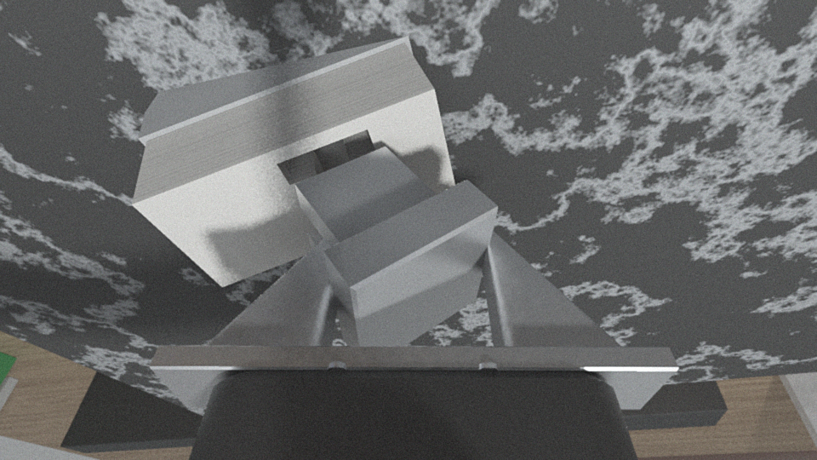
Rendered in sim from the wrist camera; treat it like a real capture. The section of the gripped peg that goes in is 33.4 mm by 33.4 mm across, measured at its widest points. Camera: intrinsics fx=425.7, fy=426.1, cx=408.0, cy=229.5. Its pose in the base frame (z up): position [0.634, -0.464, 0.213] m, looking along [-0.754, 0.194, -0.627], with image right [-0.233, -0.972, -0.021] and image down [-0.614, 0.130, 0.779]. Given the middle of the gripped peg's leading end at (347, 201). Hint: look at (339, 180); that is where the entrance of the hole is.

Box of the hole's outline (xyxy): [278, 133, 391, 221]
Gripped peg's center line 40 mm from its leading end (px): (412, 277)
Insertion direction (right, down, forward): [-0.27, -0.70, 0.66]
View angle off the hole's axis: 40 degrees
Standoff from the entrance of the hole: 12.7 mm
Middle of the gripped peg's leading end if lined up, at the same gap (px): (345, 203)
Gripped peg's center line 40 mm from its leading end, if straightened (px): (371, 291)
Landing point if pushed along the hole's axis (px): (341, 178)
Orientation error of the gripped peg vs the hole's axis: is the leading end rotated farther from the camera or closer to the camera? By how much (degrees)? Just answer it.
Closer, 4 degrees
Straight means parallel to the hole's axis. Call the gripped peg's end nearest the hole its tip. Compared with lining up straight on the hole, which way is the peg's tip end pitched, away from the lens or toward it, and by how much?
Toward the lens, 4°
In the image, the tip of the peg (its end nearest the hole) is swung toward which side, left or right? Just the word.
left
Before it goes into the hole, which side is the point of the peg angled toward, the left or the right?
It's angled toward the left.
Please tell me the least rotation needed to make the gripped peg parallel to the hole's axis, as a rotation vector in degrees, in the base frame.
[-18, 6, 2]
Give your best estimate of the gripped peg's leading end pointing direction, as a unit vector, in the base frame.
[0.11, 0.58, -0.81]
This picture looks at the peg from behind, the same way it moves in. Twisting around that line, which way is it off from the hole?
Clockwise.
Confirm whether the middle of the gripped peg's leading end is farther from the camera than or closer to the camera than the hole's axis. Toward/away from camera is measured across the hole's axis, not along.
Closer
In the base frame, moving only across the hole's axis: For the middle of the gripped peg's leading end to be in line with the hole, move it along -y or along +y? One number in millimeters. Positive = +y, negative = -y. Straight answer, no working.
1.0
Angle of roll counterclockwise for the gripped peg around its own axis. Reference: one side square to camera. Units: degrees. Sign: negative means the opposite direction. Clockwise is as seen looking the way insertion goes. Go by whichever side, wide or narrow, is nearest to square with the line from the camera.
-23
